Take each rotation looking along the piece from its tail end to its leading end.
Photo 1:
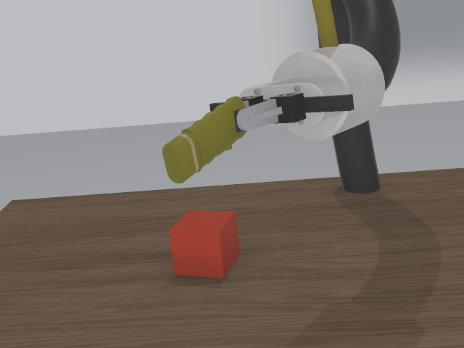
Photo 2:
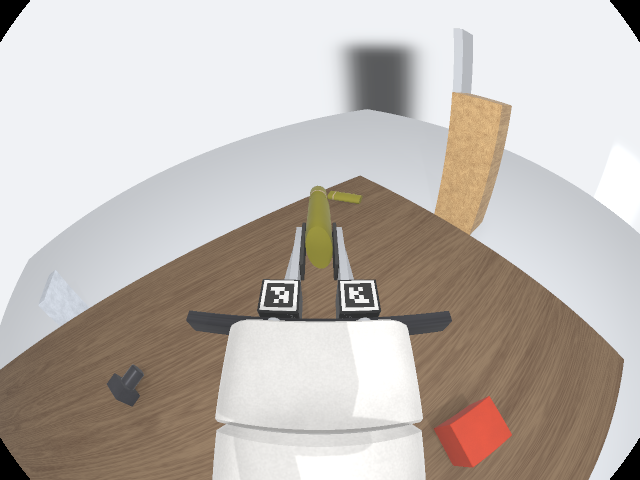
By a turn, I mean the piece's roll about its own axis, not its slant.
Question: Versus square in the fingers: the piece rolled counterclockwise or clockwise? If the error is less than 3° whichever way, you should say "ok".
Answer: counterclockwise
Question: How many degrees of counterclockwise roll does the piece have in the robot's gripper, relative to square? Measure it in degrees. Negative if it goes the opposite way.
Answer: 7
